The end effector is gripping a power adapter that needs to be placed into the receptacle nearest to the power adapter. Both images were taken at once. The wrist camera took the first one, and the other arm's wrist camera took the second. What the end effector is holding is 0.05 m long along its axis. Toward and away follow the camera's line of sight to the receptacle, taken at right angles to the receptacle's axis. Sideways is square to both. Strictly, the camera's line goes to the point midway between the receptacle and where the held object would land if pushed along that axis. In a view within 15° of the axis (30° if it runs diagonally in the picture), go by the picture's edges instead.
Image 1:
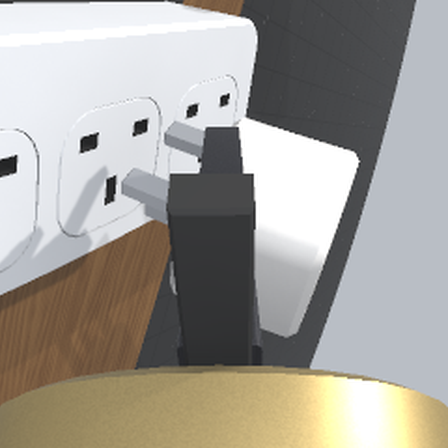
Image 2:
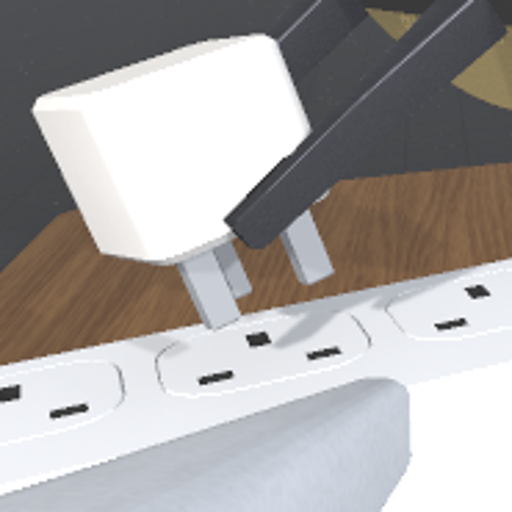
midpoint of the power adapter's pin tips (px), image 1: [147, 181]
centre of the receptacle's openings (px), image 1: [113, 166]
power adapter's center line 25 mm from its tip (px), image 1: [234, 214]
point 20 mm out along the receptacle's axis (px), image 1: [171, 191]
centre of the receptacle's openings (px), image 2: [263, 350]
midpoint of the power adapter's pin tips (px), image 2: [252, 297]
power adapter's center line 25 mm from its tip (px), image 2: [203, 186]
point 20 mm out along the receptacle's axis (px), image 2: [243, 263]
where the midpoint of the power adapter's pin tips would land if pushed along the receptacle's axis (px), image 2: [264, 350]
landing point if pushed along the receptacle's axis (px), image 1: [112, 166]

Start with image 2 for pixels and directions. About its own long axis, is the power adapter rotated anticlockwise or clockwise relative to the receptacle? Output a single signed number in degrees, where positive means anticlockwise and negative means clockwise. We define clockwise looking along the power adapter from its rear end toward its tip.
19

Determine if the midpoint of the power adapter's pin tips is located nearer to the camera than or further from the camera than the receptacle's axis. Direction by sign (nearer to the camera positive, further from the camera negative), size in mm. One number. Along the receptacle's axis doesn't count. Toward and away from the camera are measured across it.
0.1

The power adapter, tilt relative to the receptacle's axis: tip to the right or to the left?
right

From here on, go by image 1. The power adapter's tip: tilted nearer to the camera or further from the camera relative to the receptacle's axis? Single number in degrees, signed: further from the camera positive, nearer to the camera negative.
-11

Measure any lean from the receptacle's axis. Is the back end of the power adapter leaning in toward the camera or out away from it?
away
